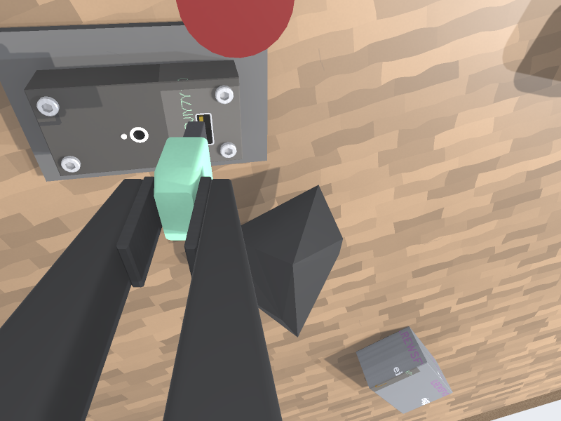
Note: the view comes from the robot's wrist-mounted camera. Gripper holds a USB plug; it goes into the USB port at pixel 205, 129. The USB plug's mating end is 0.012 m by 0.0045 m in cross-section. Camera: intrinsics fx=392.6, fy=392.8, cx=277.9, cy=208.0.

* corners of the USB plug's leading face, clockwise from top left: (187,121), (204,121), (209,158), (194,158)
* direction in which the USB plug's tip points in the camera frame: [0.00, -0.67, 0.74]
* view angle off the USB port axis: 30°
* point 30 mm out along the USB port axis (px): (210,178)
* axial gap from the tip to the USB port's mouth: 33.9 mm
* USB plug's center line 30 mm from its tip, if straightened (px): (205,211)
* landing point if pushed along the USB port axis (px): (194,88)
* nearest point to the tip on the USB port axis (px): (211,185)
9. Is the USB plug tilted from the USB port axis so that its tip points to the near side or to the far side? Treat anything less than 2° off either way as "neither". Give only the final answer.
neither
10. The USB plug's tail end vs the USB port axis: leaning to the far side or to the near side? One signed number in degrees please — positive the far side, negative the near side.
1
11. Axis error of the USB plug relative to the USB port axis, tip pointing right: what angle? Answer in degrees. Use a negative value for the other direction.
11
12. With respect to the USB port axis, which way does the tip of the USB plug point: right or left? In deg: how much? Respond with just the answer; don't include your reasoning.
right, 11°
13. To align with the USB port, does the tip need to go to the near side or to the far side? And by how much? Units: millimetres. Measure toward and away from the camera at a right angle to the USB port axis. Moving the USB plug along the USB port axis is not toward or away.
far side, 16.1 mm
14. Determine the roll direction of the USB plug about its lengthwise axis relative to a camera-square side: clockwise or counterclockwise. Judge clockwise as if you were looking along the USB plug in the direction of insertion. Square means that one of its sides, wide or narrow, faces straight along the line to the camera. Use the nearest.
counterclockwise
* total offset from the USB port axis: 16.2 mm
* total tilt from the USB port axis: 11°
